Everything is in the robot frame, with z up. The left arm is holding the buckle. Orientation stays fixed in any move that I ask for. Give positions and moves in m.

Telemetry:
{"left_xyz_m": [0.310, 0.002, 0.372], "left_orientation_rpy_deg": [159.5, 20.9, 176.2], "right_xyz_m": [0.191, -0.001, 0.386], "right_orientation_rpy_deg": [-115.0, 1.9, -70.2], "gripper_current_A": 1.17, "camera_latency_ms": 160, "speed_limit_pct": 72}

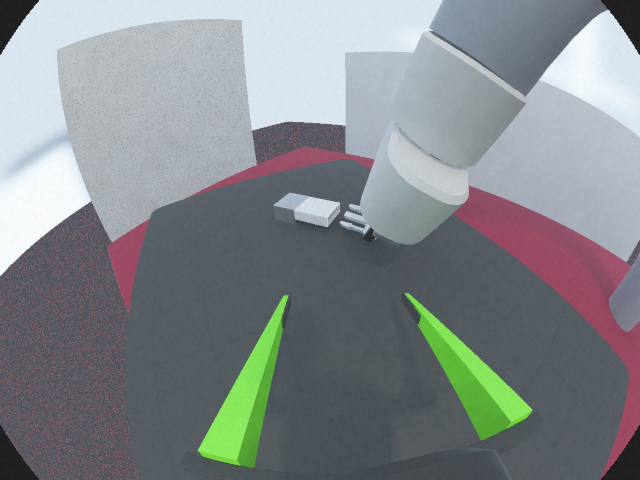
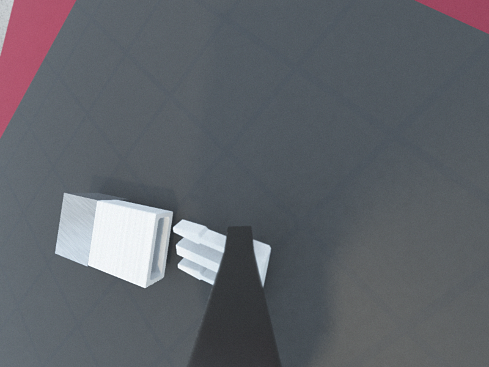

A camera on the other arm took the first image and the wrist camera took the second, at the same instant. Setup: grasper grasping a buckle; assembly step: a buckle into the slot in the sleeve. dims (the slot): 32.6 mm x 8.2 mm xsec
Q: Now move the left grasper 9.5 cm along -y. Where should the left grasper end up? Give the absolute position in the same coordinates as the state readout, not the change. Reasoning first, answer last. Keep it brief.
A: Now at [0.310, 0.002, 0.372]
Move by [0.000, -0.095, 0.000]
x: 0.310 + 0.000 = 0.310
y: 0.002 - 0.095 = -0.093
z: 0.372 + 0.000 = 0.372
Answer: [0.310, -0.093, 0.372]

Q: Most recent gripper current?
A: 1.17 A
